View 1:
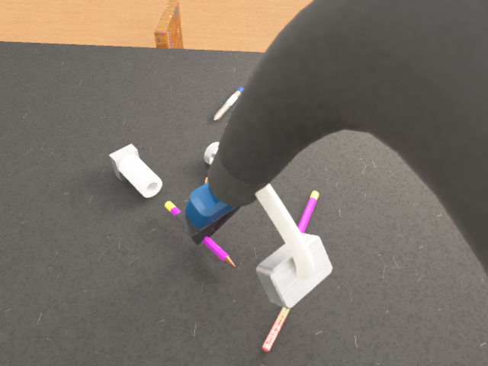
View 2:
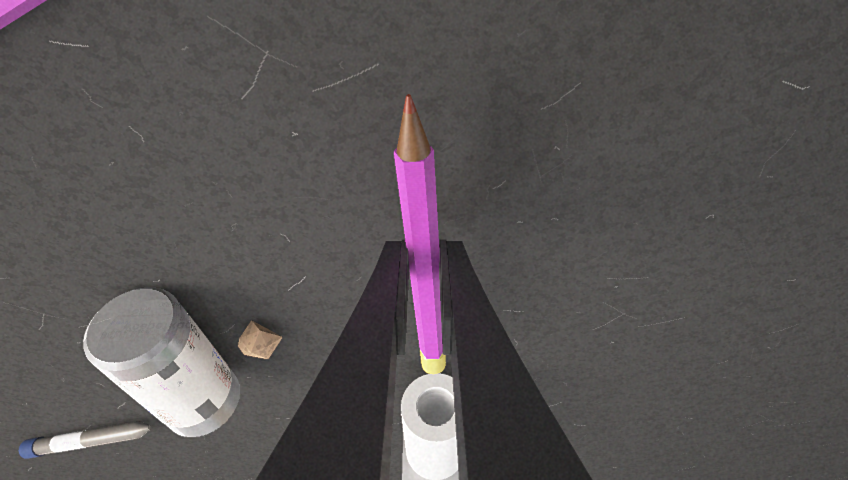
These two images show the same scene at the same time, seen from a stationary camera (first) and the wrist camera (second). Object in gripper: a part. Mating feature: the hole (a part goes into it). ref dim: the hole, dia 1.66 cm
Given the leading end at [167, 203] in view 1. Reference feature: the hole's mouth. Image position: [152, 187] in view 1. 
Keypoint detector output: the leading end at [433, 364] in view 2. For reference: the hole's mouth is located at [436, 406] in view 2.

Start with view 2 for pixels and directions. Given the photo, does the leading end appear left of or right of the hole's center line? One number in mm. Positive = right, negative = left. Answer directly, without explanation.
-1
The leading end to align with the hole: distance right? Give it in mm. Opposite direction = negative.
1
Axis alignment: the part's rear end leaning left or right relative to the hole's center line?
left
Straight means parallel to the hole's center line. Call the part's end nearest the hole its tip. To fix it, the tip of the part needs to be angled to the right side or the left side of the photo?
It needs to be angled to the left side.
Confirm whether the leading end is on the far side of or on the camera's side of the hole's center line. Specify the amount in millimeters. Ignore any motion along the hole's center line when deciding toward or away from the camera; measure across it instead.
far side, 4 mm
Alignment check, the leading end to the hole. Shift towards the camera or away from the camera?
towards
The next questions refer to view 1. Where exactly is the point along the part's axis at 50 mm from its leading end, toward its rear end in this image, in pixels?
[192, 227]
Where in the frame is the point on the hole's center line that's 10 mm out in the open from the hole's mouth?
[156, 192]
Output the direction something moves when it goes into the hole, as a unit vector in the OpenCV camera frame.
[-0.66, -0.55, 0.50]
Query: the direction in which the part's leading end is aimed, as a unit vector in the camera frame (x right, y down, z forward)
[-0.70, -0.54, 0.48]
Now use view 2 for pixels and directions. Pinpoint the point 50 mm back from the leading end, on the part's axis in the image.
[427, 293]
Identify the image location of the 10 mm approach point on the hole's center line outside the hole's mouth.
[436, 397]
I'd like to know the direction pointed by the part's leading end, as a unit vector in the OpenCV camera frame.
[0.06, 0.63, 0.77]
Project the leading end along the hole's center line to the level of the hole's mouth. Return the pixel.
[433, 396]
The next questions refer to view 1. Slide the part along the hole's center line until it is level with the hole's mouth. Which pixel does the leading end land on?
[153, 189]
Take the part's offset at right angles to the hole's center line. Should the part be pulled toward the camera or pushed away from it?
pulled
